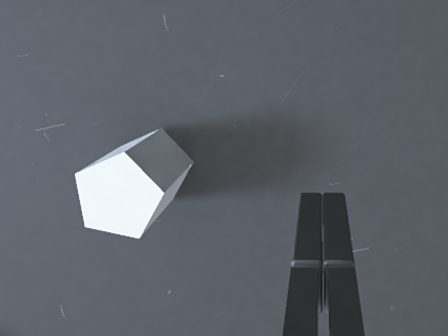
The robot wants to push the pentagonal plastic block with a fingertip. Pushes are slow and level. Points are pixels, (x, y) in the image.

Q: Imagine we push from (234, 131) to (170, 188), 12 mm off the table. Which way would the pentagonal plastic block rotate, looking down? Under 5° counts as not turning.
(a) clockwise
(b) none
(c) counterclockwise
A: a
